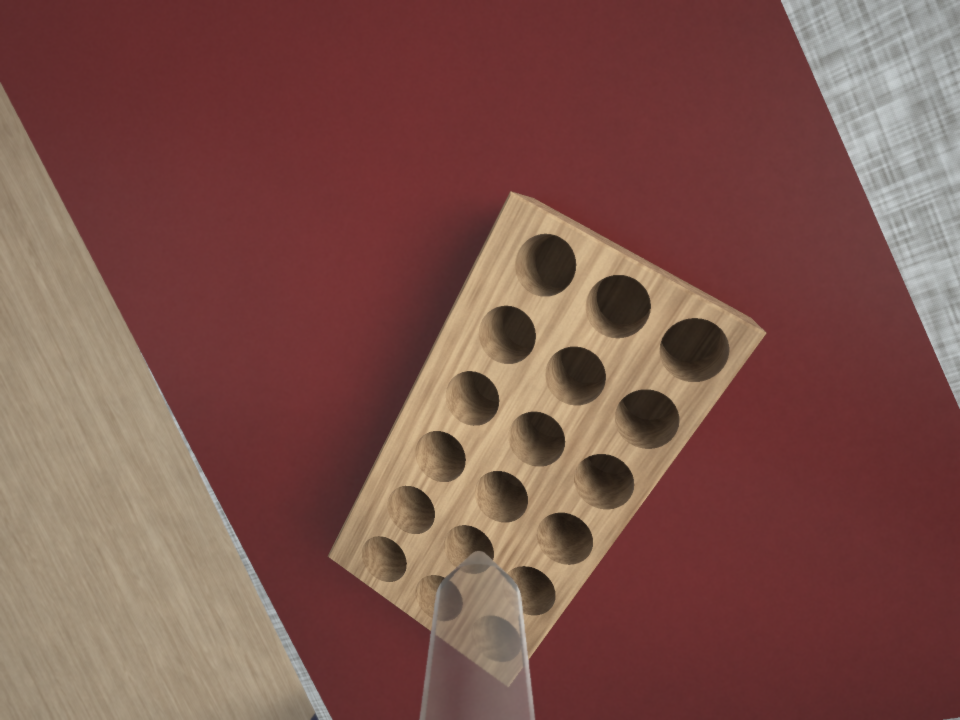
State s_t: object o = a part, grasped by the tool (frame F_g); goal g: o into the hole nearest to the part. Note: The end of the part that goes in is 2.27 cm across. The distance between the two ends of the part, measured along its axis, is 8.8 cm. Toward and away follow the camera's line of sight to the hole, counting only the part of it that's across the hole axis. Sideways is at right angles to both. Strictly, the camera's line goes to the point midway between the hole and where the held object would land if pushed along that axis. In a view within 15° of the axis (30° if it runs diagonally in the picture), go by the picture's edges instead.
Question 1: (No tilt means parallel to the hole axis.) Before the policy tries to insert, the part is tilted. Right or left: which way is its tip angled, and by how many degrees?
Left, 16 degrees
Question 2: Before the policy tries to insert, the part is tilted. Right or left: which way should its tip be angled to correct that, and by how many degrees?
Right, 16 degrees
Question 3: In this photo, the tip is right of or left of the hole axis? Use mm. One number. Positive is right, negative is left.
4.7
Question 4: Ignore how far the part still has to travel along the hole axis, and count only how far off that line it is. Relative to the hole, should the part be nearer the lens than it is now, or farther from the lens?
Nearer
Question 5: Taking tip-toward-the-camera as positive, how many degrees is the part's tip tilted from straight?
-9 degrees
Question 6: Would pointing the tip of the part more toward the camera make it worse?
No
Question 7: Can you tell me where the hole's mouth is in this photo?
[536, 439]
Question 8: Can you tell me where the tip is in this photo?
[478, 559]
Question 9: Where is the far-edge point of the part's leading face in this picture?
[474, 567]
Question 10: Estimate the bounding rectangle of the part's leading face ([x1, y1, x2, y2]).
[469, 551, 488, 568]
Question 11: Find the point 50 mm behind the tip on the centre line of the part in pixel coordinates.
[477, 691]
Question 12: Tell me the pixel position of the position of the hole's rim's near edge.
[550, 416]
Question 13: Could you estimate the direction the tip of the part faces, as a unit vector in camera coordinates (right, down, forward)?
[0.00, -0.21, 0.98]
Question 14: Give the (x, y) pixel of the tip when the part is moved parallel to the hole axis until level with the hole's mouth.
[538, 457]
